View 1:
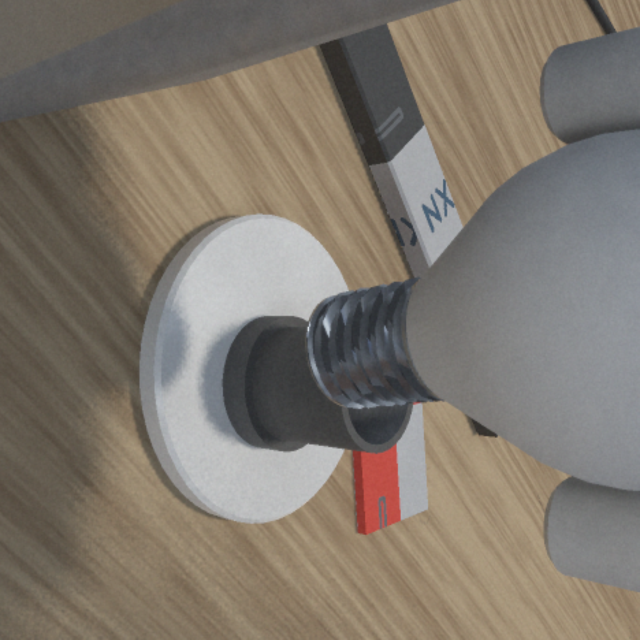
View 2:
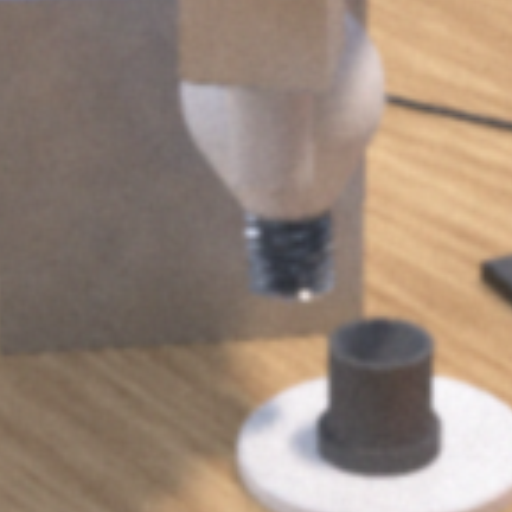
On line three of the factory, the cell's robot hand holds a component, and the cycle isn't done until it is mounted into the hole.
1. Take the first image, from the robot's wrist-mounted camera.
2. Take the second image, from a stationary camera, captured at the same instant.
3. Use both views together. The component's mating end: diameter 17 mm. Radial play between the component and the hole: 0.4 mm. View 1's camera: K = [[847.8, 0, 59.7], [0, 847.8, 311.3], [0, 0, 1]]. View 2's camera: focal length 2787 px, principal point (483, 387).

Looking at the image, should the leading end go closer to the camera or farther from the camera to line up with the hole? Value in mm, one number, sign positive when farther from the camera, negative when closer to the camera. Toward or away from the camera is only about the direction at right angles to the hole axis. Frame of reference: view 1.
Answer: 19.0
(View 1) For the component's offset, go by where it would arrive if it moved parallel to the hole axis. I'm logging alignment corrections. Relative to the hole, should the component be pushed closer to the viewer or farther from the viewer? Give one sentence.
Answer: It should be pushed farther from the viewer.
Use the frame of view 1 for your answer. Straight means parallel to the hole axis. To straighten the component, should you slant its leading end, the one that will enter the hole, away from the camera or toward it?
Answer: toward
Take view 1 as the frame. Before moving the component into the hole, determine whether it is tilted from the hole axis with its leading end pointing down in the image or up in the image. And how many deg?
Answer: Down, 8°
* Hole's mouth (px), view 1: (379, 390)
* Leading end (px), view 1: (342, 351)
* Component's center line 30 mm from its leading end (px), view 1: (550, 321)
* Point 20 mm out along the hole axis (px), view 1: (502, 400)
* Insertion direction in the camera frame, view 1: [-0.59, 0.01, 0.81]
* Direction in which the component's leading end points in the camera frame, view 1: [-0.53, 0.15, 0.84]
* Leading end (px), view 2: (292, 288)
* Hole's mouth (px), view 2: (381, 341)
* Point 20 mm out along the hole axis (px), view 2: (382, 247)
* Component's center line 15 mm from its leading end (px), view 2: (288, 214)
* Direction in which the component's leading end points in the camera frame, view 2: [0.02, 0.94, 0.35]
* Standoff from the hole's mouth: 6.2 mm
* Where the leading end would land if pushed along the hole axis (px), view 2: (292, 317)
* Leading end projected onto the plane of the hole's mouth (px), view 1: (307, 349)
